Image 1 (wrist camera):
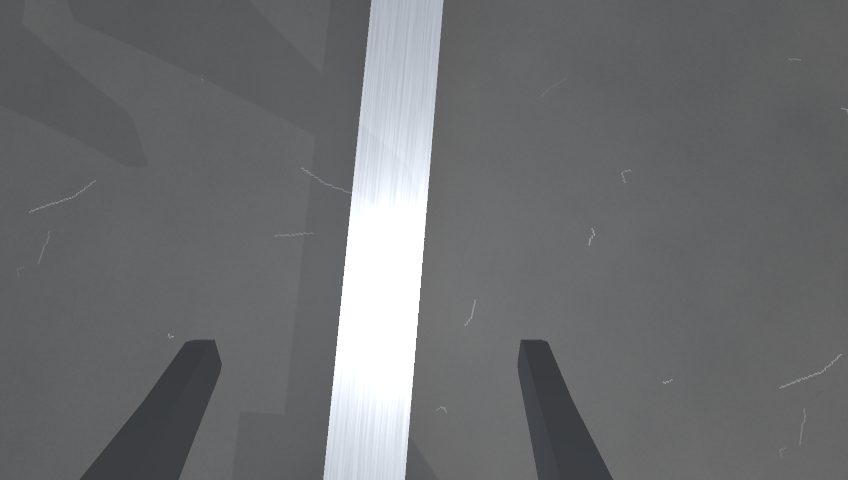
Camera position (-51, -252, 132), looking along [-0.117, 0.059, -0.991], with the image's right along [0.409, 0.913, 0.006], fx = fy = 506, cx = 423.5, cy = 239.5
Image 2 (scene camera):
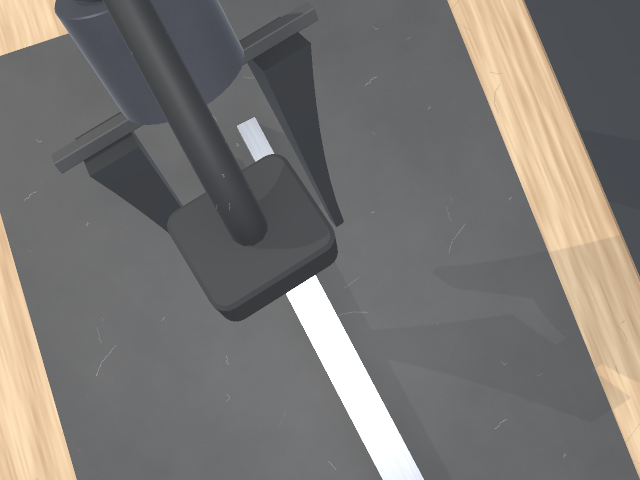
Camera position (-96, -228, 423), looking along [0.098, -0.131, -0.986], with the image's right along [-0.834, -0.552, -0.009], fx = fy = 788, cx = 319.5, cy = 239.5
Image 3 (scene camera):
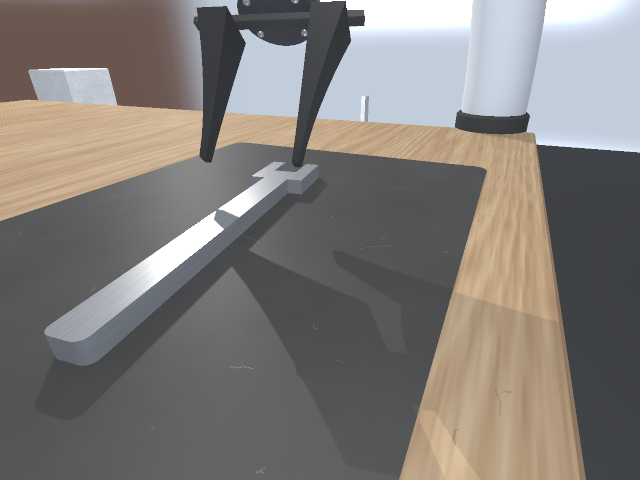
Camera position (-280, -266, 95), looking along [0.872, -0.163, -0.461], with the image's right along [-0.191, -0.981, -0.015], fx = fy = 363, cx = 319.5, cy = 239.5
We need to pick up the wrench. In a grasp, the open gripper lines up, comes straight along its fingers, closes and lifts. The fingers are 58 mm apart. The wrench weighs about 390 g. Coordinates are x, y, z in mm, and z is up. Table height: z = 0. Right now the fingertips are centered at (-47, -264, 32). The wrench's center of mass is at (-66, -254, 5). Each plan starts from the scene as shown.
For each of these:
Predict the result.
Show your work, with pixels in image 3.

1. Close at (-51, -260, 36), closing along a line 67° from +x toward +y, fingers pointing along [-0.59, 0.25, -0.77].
Open fingertips: (198, 158) and (286, 161)
Their height above the table: 36 mm
Way in: clear.
Between the pads: nothing. They close 29 mm short of it.
Answer: The fingers miss it, and close on air.

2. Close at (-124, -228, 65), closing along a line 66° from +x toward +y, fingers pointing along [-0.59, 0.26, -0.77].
Open fingertips: (90, 135) and (219, 140)
Their height above the table: 65 mm
Way in: clear.
Between the pads: nothing. They close 68 mm short of it.
Answer: The fingers miss it, and close on air.

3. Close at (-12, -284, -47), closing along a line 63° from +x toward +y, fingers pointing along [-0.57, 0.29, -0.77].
Open fingertips: (250, 239) and (316, 248)
Their height above the table: -47 mm
Way in: a finger hits the table at (266, 172).
Answer: A finger hits the table on the way in.
